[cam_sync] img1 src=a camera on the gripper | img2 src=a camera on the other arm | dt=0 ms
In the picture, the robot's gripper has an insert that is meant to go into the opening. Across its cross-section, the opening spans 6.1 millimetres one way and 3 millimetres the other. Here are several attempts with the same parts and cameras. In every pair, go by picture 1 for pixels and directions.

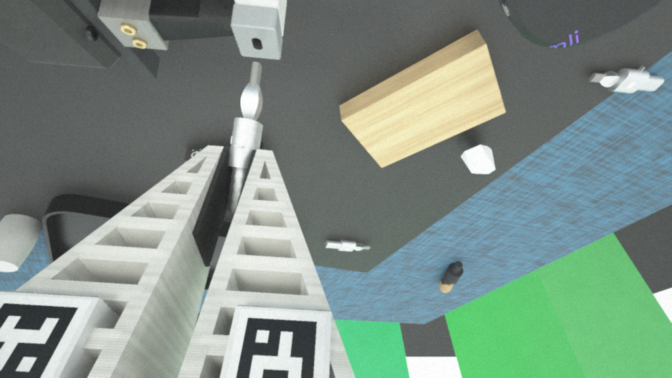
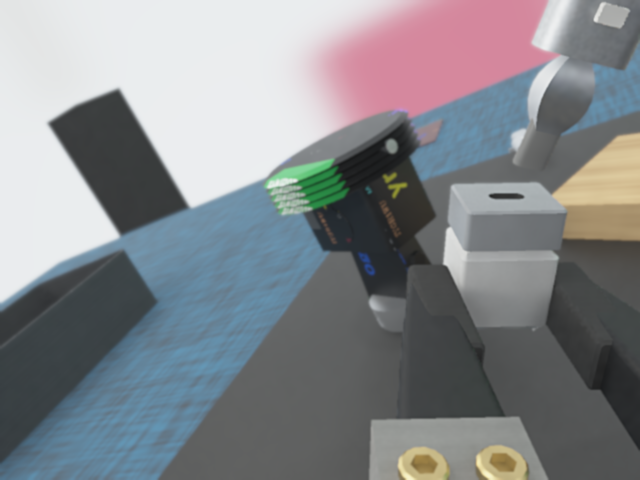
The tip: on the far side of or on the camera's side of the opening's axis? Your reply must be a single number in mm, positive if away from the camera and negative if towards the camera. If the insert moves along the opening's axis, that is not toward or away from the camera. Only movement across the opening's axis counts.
2.8
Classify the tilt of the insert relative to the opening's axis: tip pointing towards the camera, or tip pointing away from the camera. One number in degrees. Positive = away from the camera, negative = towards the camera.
-15
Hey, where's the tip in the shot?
[257, 64]
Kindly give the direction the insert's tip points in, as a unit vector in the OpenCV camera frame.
[0.15, -0.99, -0.05]

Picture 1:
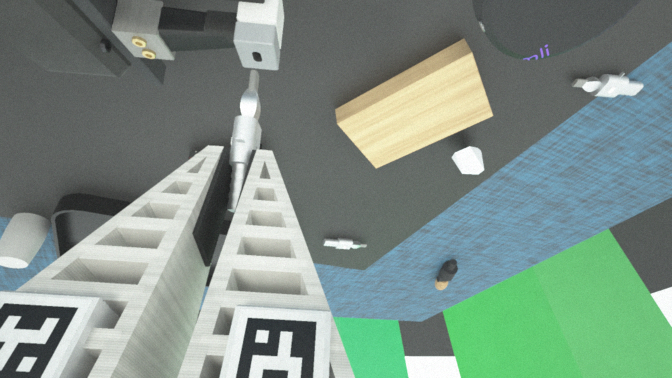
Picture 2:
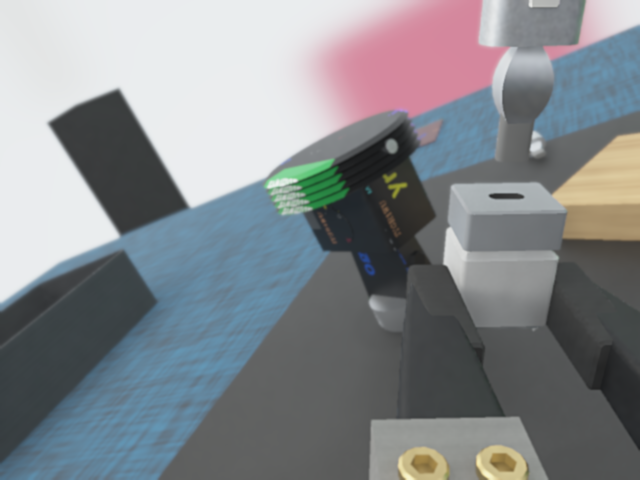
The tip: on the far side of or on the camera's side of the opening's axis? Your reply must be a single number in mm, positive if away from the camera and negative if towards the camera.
0.0
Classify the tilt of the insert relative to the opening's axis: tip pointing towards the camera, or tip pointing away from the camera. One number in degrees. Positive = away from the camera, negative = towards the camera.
0
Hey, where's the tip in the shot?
[255, 74]
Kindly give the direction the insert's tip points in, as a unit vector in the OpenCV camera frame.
[0.07, -0.98, 0.20]

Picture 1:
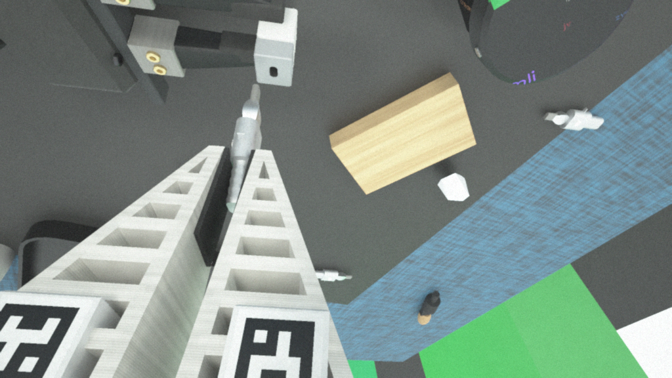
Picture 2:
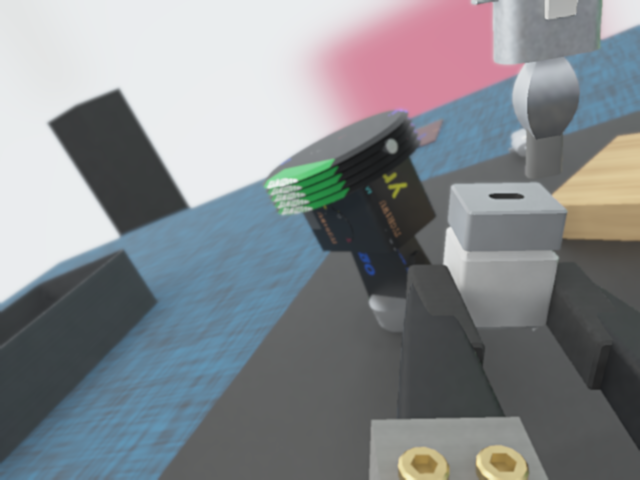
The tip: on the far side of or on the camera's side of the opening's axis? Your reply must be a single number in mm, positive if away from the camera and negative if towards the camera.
4.0
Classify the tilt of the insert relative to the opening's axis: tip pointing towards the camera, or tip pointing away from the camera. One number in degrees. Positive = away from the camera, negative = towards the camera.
8
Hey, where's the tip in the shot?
[256, 89]
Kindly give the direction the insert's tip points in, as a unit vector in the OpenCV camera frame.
[0.03, -0.89, 0.45]

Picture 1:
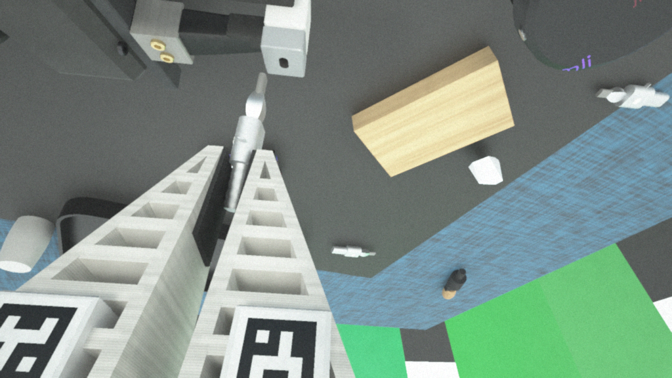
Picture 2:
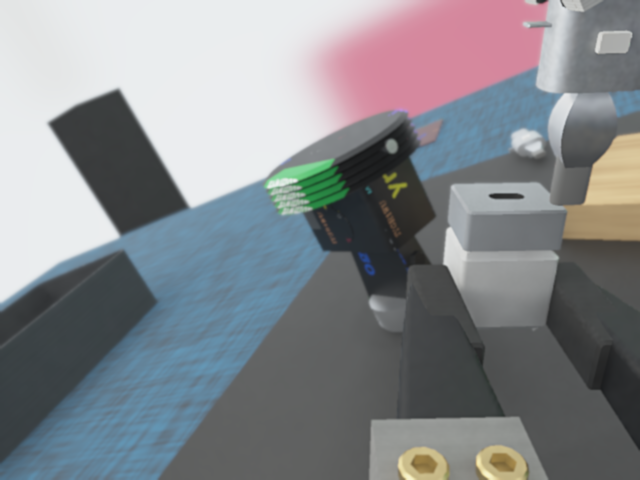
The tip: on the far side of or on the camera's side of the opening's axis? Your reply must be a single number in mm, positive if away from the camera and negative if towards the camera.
8.2
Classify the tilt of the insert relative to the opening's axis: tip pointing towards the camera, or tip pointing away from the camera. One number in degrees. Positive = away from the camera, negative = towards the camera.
1
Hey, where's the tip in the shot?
[263, 76]
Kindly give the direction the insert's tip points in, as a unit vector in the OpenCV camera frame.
[0.15, -0.96, 0.23]

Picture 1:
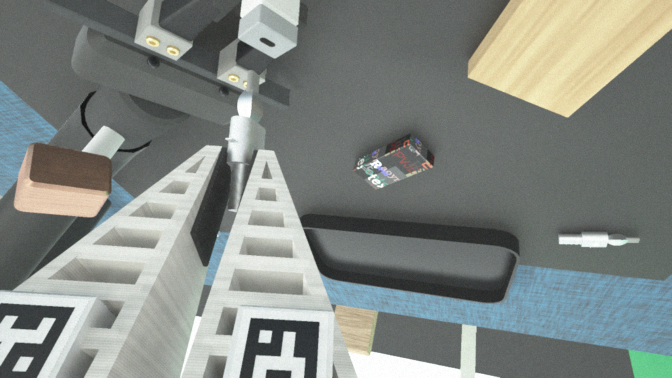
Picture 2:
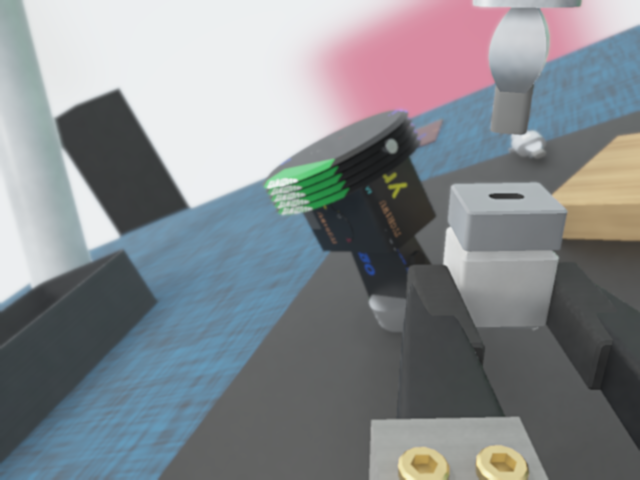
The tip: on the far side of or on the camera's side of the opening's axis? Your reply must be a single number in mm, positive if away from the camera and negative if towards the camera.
1.4
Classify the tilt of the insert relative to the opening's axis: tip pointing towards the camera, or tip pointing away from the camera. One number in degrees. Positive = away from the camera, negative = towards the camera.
0
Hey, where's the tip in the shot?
[254, 74]
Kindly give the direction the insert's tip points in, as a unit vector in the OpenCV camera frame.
[0.04, -0.98, 0.20]
